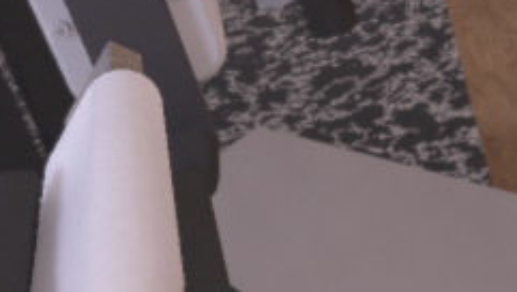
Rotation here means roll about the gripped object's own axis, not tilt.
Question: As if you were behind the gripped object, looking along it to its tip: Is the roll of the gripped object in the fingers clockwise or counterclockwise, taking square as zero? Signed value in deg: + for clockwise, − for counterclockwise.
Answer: 26.7
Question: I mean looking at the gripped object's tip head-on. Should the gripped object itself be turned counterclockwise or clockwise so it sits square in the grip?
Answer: Clockwise
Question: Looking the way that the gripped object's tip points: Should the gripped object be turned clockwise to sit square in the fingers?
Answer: No
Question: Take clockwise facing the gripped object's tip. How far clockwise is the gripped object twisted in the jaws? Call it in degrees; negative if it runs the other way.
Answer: -26.7
